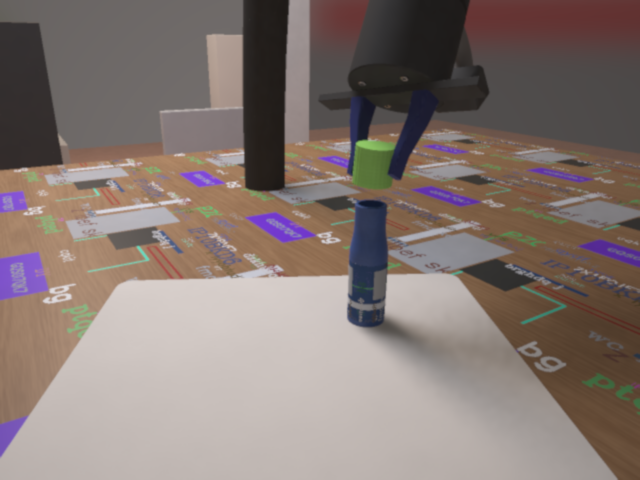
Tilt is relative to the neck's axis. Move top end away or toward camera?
away

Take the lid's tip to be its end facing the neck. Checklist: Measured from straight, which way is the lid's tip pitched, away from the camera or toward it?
The tip is pitched 3° away from the camera.

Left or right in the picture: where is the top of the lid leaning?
Right
